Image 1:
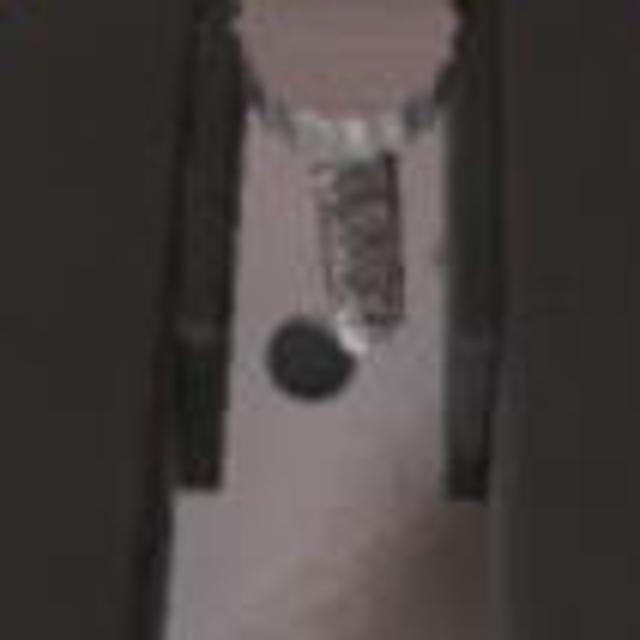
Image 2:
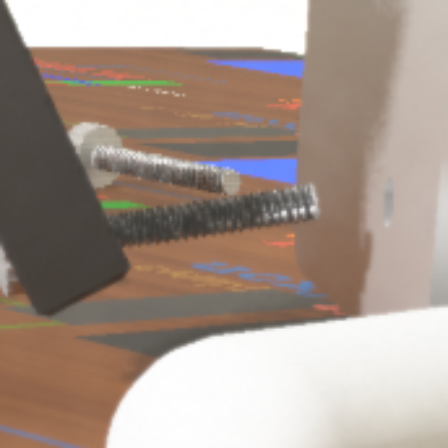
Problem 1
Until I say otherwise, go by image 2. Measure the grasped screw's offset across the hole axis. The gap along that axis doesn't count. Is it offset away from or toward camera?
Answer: Away
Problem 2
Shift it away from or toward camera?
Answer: Toward
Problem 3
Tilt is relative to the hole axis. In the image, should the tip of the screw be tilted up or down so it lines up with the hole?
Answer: down
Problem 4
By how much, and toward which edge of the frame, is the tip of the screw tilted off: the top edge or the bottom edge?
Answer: 11° toward the top edge
